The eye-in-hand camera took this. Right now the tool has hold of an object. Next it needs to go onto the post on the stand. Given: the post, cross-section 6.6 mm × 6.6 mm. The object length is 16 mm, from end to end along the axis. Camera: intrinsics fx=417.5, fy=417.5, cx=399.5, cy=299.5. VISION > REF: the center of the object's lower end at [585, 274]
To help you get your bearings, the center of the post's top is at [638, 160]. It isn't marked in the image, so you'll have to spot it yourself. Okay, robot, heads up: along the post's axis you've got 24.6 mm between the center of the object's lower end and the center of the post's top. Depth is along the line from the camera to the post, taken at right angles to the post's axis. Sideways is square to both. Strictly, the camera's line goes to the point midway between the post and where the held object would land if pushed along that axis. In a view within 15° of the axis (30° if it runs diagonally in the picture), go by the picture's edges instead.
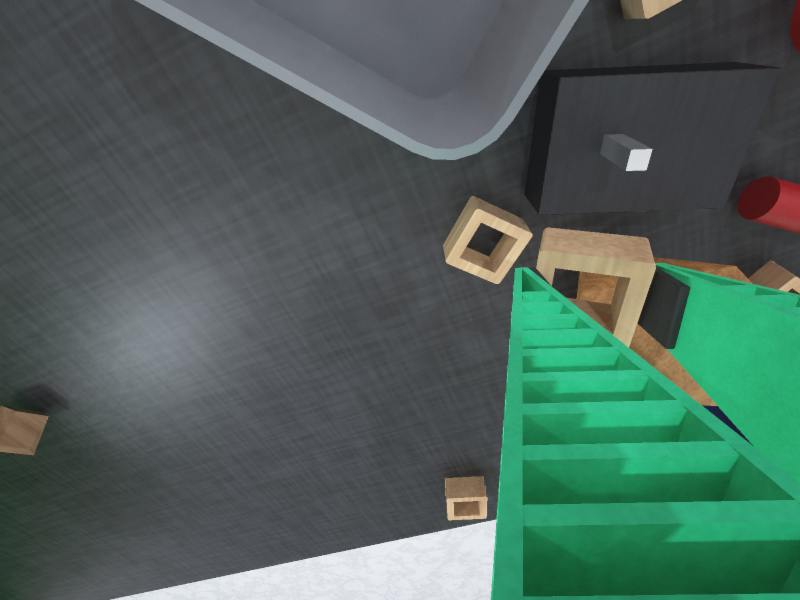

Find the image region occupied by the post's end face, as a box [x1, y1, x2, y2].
[625, 148, 652, 171]
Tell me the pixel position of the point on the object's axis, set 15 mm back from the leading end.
[584, 300]
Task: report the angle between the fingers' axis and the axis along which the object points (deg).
22°
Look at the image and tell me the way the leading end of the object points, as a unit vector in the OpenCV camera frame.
[0.35, -0.53, 0.77]
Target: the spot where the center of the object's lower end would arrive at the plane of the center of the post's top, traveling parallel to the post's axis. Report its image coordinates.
[559, 239]
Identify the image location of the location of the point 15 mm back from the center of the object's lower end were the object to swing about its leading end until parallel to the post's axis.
[604, 301]
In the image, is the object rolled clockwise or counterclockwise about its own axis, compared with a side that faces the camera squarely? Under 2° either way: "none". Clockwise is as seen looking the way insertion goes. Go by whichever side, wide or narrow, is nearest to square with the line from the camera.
Clockwise
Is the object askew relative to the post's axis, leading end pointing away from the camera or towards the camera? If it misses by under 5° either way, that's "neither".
Away
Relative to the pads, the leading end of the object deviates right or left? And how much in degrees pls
Right, 20°
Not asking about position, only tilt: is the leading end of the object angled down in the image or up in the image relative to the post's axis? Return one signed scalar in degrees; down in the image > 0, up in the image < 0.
-13
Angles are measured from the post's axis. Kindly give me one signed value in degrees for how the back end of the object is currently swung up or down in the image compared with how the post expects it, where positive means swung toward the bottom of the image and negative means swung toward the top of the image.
+13°
